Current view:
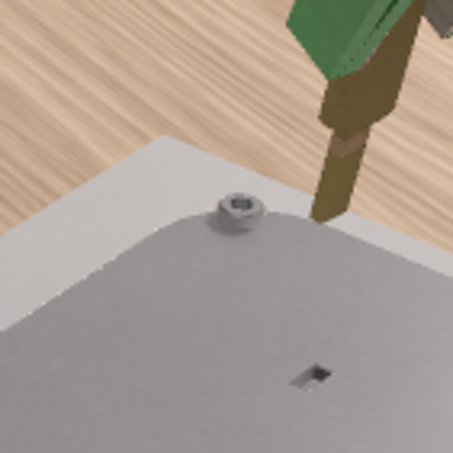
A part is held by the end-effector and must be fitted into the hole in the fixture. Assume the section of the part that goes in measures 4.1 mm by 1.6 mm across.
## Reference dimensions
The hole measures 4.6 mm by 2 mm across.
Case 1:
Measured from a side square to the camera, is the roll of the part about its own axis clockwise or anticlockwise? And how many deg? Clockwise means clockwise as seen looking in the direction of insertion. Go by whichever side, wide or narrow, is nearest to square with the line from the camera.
Can't tell exactly from this view: somewhere between 37° clockwise and 3° clockwise. I'd look again from closer, or from another side.

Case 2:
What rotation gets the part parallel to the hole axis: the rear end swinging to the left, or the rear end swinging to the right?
left

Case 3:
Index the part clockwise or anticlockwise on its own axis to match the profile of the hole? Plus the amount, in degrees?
Can't tell exactly from this view: somewhere between 20° clockwise and 14° anticlockwise. A closer look or another angle would help.

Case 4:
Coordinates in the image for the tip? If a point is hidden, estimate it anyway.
(327, 214)

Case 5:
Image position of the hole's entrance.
(311, 377)

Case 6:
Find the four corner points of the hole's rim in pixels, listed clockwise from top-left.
(290, 383), (315, 364), (332, 372), (307, 390)

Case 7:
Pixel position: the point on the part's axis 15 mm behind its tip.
(364, 85)

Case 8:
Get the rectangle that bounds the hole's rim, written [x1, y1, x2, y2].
[290, 364, 332, 390]

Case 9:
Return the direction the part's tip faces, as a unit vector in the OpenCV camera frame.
[-0.10, 0.72, 0.68]

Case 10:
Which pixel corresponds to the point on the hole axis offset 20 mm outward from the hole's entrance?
(339, 209)

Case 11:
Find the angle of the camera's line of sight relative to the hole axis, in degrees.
56°

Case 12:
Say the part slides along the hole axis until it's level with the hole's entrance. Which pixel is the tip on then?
(302, 373)

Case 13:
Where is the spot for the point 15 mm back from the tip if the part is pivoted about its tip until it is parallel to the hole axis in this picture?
(349, 78)
